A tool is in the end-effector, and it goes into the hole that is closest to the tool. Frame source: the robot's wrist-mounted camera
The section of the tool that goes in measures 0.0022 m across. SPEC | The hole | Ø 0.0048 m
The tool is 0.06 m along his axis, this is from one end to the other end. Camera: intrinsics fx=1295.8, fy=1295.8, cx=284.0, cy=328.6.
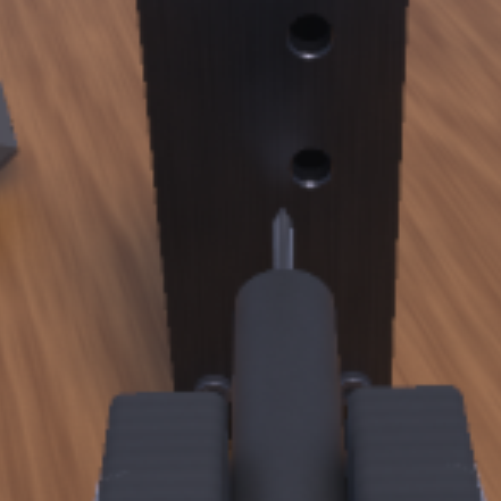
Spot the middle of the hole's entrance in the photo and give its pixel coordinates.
[311, 167]
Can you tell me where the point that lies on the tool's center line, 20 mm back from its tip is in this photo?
[284, 311]
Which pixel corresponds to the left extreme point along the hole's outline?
[291, 168]
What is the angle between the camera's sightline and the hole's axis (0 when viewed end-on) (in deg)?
32°
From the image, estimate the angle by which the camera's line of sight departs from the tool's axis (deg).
34°
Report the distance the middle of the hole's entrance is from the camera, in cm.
15.7 cm
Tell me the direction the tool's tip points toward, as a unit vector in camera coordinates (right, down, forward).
[-0.01, -0.63, 0.78]
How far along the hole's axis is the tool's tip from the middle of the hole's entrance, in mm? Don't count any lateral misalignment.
3.0 mm
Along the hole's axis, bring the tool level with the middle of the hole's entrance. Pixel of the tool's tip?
[281, 194]
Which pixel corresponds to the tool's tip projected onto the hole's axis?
[312, 181]
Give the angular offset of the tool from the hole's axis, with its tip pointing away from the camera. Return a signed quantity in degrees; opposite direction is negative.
0
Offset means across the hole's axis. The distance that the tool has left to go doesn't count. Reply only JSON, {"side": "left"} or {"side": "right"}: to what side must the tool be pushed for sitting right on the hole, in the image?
{"side": "right"}
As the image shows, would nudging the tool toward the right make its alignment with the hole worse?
No
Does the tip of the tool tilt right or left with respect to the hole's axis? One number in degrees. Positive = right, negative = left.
0
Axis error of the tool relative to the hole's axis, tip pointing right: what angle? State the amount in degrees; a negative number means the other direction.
0
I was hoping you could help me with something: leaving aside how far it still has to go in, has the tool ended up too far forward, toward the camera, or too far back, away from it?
back
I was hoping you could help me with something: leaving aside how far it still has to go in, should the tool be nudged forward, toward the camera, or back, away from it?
forward
